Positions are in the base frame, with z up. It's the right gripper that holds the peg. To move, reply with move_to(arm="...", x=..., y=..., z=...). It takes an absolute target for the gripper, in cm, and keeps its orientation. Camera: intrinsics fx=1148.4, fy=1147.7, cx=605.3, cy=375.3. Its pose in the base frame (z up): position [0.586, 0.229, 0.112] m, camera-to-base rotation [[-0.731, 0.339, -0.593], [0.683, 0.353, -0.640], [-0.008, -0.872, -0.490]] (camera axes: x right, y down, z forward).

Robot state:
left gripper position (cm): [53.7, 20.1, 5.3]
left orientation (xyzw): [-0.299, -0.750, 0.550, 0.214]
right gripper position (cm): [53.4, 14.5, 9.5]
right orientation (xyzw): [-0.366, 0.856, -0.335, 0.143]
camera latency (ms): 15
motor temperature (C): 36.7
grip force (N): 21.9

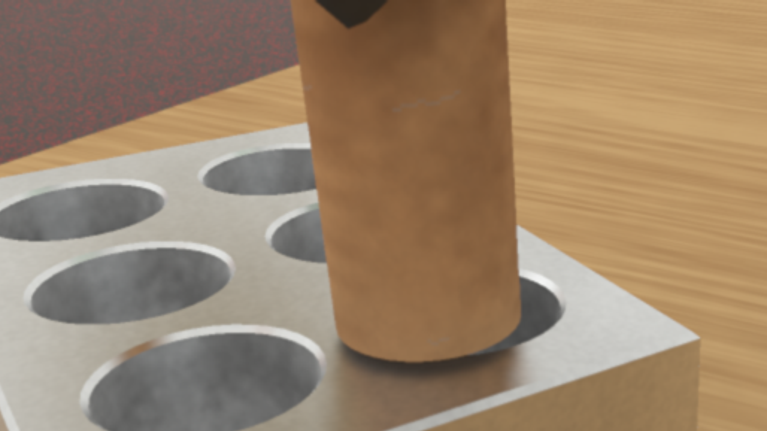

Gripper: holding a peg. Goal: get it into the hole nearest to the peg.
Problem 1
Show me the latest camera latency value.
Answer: 15 ms

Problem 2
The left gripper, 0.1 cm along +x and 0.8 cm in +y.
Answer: move_to(arm="left", x=53.8, y=20.9, z=5.3)

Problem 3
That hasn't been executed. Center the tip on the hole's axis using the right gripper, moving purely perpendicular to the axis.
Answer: move_to(arm="right", x=52.9, y=14.4, z=9.5)
